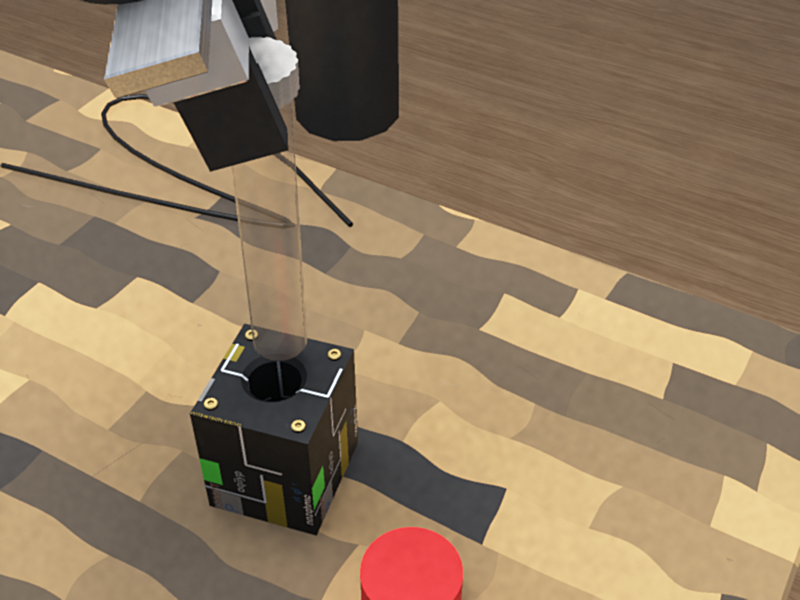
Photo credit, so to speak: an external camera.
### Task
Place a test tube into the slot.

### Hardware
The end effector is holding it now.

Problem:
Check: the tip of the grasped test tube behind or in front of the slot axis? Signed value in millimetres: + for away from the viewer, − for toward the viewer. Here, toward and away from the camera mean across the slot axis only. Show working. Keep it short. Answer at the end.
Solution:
Tip at (280, 341), slot at (274, 377)
Gap along the axis ≈ 12.4 mm
Pushed straight in, it lands at (283, 366)
Its miss has a component of 10.0 px away from the viewer
Scale that way ≈ 2.08 px/mm
Offset = 10.0 / 2.08 = 4.8 mm
Answer: 4.8
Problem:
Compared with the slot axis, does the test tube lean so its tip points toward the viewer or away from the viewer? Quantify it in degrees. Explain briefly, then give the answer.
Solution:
If it were straight, the test tube would be seen about 44° from end-on
It's seen about 41° from end-on
Its top leans 44 - 41 = 3° toward the viewer, so its tip points away from the viewer
Answer: away, 3°
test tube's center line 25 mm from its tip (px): (275, 292)
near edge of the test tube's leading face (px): (282, 360)
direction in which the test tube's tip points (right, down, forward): [-0.02, 0.69, 0.73]
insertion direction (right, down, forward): [0.00, 0.72, 0.69]
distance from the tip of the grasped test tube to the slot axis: 6.0 mm
